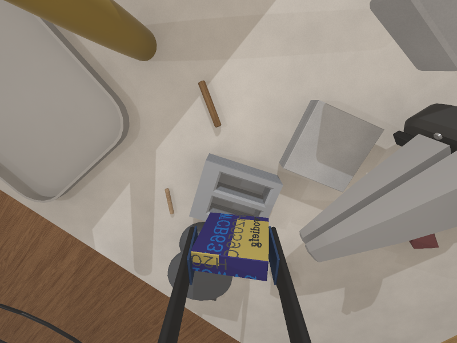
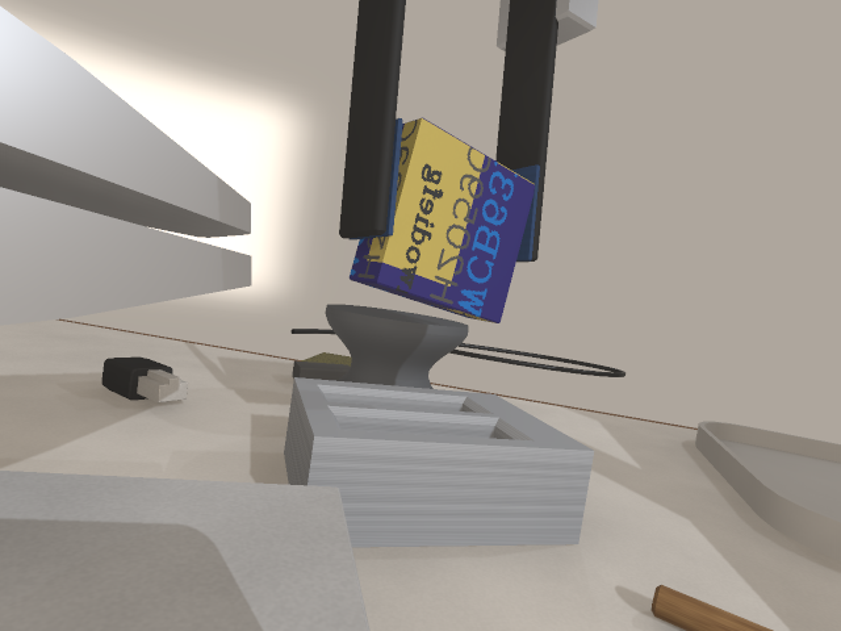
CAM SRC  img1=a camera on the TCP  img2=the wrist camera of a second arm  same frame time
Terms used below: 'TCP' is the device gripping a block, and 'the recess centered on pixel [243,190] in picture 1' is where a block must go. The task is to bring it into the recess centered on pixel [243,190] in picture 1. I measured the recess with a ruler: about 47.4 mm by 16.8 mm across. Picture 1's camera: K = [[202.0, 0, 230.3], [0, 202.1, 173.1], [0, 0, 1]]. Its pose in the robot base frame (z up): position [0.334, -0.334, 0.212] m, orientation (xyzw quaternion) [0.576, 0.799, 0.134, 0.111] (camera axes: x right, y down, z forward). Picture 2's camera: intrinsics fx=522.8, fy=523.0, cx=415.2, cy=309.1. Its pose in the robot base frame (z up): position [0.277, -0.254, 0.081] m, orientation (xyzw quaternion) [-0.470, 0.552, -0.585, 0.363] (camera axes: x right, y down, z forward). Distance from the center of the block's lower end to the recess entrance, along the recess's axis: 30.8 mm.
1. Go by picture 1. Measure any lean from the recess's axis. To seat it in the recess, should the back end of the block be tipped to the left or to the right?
right
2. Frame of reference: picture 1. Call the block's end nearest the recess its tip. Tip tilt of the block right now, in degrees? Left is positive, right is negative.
-9°
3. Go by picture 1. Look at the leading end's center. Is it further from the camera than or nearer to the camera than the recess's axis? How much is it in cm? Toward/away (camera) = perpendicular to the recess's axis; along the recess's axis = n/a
further, 1.4 cm
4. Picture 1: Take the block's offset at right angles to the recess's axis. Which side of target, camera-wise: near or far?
Far.
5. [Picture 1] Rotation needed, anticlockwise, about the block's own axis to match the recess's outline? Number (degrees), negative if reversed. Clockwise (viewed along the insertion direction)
-18
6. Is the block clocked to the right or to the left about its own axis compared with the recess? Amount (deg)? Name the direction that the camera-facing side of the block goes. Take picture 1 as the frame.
left, 18°
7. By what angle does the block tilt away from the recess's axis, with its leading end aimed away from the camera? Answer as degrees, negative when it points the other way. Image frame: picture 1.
0
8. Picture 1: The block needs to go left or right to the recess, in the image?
Right
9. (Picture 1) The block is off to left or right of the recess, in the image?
Left
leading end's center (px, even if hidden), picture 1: (238, 222)
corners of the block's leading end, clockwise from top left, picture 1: (211, 212), (268, 218), (267, 233), (211, 227)
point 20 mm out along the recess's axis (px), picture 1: (244, 200)
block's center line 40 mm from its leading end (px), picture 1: (229, 261)
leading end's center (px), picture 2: (427, 302)
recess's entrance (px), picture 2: (429, 423)
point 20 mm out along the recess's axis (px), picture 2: (440, 348)
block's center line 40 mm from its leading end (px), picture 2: (463, 170)
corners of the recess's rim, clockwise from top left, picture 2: (335, 408), (496, 419), (524, 437), (346, 427)
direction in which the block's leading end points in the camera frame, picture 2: [-0.26, 0.96, -0.05]
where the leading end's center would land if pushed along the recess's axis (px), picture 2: (412, 407)
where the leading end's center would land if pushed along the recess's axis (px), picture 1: (238, 203)
